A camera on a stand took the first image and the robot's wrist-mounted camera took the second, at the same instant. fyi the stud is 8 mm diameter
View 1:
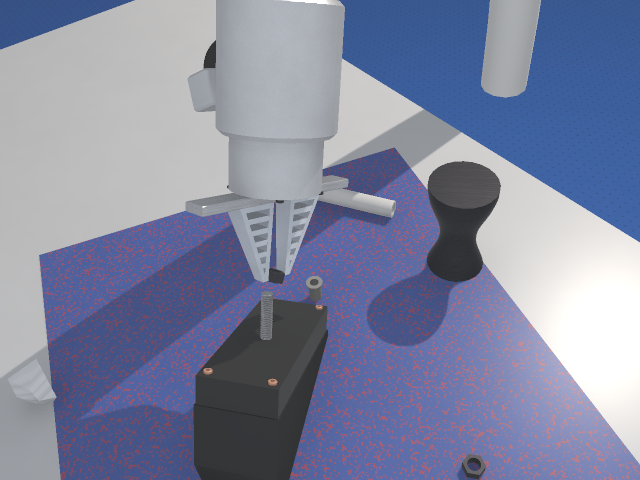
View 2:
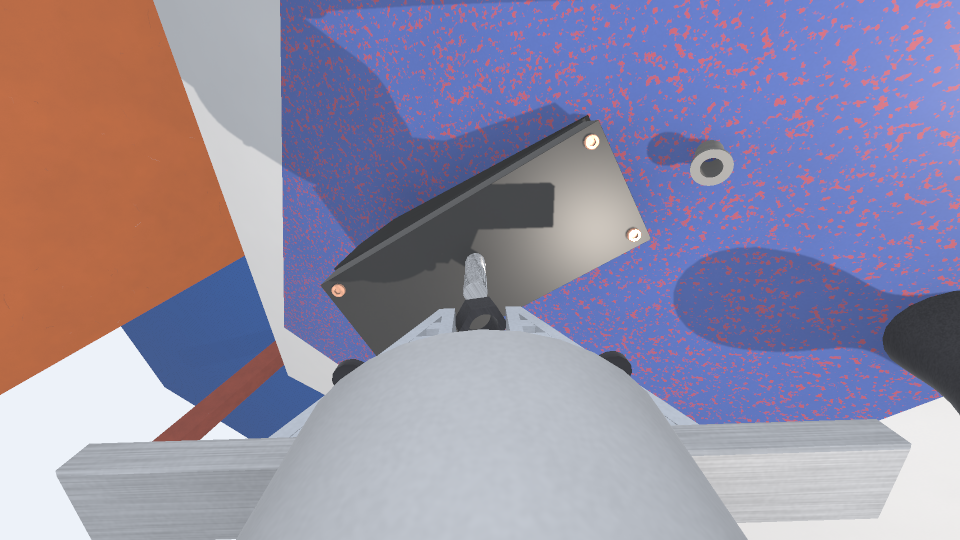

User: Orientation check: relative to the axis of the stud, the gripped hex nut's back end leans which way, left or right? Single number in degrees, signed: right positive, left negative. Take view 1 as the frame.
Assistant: 14
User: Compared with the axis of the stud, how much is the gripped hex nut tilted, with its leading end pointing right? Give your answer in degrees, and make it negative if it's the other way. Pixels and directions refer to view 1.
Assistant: -14
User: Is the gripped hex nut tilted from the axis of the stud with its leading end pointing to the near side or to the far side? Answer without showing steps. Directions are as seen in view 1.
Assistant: near side
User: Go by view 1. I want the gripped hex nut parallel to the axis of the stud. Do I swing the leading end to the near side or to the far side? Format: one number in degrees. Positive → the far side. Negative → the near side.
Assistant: 10
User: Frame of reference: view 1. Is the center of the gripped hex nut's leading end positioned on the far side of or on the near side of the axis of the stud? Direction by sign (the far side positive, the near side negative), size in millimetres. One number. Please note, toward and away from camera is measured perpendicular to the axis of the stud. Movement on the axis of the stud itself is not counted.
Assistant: -2.2
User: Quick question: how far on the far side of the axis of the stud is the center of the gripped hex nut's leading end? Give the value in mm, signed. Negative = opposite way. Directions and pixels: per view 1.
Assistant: -2.2
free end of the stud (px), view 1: [267, 293]
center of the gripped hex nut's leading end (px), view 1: [271, 280]
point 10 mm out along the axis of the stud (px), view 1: [267, 278]
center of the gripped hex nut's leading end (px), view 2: [476, 316]
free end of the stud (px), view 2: [475, 293]
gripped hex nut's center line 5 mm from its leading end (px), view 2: [482, 324]
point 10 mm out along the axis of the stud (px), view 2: [475, 307]
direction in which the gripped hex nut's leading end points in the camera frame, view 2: [-0.30, -0.36, 0.89]
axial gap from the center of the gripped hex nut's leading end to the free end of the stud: 9.7 mm
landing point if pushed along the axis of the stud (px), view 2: [476, 303]
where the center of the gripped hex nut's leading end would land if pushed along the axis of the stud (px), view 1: [271, 294]
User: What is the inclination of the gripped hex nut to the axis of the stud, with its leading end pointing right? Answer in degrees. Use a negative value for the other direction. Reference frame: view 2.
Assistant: -17
